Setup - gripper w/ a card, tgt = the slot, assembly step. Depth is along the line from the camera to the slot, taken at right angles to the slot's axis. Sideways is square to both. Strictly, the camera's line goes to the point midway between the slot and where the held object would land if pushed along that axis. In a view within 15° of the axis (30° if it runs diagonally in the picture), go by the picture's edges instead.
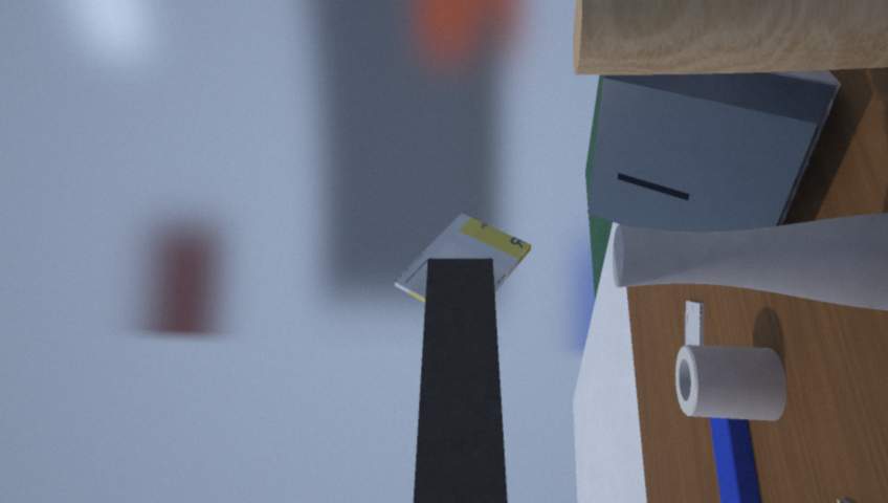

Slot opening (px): (652, 186)
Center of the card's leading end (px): (495, 230)
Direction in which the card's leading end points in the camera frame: [0.59, -0.61, 0.52]
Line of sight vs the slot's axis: 37°
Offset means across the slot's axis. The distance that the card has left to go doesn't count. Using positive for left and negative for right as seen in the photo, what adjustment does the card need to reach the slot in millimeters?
-27.2 mm
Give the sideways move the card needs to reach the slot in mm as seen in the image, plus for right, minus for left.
+27.2 mm
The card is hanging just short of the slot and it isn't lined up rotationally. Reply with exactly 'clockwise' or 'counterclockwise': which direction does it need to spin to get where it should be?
counterclockwise
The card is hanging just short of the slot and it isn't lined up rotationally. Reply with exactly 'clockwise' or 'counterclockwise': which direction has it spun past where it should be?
clockwise
